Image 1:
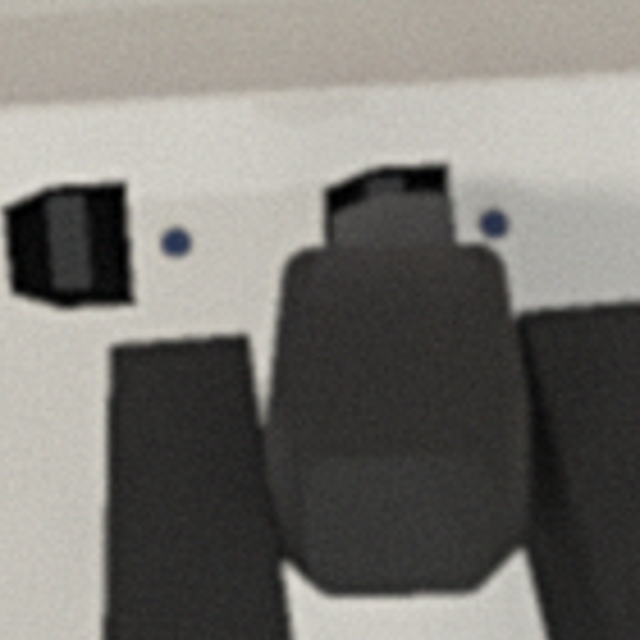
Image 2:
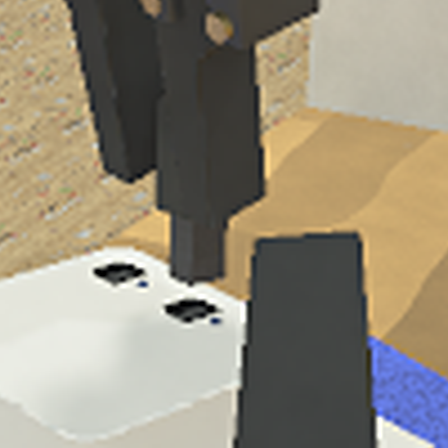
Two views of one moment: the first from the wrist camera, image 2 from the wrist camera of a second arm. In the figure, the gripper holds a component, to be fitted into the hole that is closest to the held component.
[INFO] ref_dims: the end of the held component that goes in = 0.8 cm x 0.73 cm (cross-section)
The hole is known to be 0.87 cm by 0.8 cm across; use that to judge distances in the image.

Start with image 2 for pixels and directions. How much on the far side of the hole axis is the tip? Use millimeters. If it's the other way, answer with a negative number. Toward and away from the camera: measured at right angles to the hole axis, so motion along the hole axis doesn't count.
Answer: 1

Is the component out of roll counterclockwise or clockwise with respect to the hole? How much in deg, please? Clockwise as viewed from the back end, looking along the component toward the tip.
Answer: 0 degrees

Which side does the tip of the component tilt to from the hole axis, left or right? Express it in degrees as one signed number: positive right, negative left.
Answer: 0

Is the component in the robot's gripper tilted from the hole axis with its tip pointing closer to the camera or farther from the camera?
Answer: Closer

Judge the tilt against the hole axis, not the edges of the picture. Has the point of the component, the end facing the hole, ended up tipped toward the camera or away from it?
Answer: Toward the camera
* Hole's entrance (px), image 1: (386, 229)
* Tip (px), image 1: (393, 256)
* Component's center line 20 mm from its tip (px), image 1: (396, 387)
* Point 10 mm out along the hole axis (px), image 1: (402, 298)
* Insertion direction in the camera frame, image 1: [0.01, -0.40, 0.92]
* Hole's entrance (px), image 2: (190, 309)
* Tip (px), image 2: (194, 277)
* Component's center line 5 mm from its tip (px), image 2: (195, 250)
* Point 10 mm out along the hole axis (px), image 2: (191, 256)
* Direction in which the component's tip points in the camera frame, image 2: [-0.06, 0.98, 0.21]
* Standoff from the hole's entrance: 6 mm
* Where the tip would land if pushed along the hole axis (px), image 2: (193, 307)
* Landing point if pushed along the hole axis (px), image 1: (385, 218)

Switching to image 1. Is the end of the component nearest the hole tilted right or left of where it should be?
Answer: right

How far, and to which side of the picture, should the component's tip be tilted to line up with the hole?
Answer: 4° to the left
